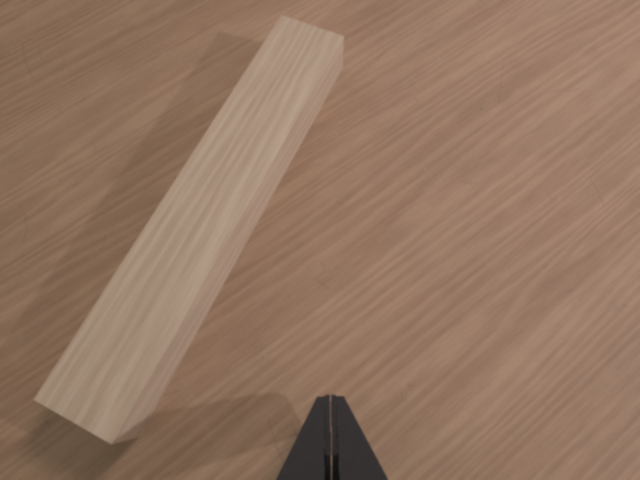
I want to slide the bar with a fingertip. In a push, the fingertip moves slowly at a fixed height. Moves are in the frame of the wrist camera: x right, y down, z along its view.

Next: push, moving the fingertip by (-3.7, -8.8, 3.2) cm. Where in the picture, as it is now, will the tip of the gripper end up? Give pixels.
(238, 170)

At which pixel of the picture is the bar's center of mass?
(218, 201)

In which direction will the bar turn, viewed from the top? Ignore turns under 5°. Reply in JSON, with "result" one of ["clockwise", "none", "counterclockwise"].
{"result": "counterclockwise"}

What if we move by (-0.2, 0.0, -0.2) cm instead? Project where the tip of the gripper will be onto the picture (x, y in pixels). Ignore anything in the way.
(324, 418)

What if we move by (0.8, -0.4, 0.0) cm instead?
(355, 402)
